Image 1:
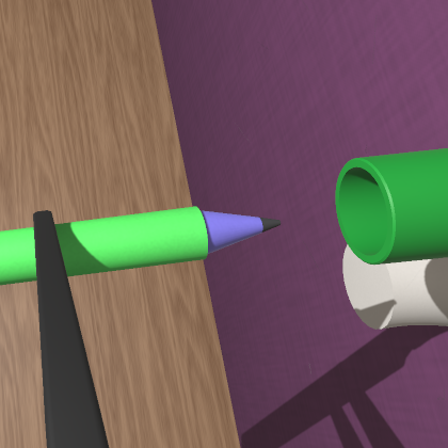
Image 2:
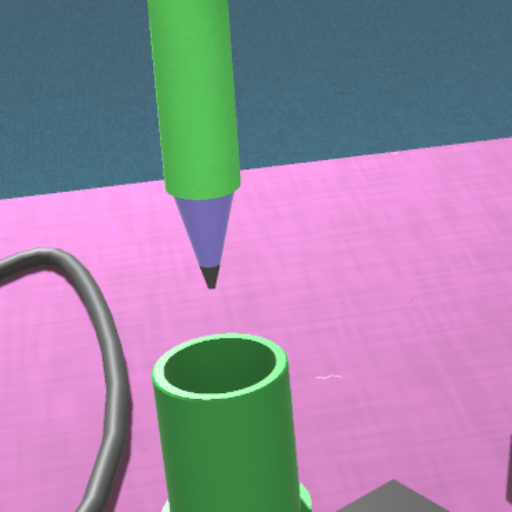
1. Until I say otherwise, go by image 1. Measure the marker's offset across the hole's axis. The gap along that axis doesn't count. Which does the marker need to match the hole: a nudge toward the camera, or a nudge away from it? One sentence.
It needs a nudge toward the camera.
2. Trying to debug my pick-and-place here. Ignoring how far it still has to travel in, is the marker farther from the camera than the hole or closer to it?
Farther
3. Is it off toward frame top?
No
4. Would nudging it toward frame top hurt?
No
